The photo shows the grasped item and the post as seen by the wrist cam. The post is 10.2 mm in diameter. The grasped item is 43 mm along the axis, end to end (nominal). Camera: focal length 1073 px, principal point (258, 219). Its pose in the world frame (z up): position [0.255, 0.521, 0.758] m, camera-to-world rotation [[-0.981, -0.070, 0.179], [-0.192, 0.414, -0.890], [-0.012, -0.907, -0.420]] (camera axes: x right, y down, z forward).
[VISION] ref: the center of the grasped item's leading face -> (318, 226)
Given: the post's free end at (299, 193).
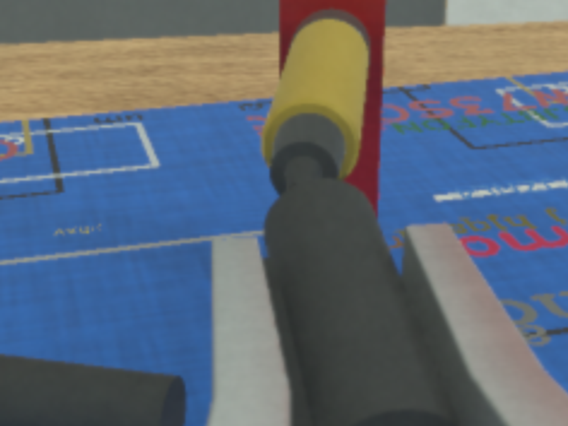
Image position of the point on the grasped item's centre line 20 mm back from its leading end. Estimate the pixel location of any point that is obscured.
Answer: (348, 321)
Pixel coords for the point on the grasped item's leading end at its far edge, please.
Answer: (308, 273)
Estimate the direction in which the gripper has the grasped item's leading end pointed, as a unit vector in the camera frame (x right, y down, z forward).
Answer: [-0.12, -0.52, 0.85]
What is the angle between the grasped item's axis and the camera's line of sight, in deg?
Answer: 33
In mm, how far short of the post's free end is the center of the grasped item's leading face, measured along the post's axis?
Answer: 3.0 mm
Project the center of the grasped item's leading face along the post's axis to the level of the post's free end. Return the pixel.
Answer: (320, 216)
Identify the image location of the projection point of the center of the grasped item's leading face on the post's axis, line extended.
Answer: (297, 203)
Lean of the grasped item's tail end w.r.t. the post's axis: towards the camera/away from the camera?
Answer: Away
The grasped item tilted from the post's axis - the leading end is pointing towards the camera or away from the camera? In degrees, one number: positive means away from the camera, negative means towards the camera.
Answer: -4
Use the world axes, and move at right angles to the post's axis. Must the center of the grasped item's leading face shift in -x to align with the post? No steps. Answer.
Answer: No
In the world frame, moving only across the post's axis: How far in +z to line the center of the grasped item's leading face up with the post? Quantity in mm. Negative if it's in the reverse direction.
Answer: 3.1
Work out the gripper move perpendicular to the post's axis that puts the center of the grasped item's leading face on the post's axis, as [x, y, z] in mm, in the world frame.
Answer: [2.8, 0.2, 3.1]
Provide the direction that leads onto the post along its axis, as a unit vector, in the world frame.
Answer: [0.07, -1.00, 0.00]
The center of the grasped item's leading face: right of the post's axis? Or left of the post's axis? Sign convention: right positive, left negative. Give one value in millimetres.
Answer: 3.2
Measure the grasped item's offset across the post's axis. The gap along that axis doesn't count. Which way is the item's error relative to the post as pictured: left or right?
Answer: Right
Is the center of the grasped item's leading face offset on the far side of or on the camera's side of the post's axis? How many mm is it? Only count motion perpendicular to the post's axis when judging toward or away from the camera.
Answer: 2.6 mm to the far side
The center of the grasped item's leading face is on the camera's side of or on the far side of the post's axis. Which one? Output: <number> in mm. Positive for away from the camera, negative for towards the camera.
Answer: 2.6
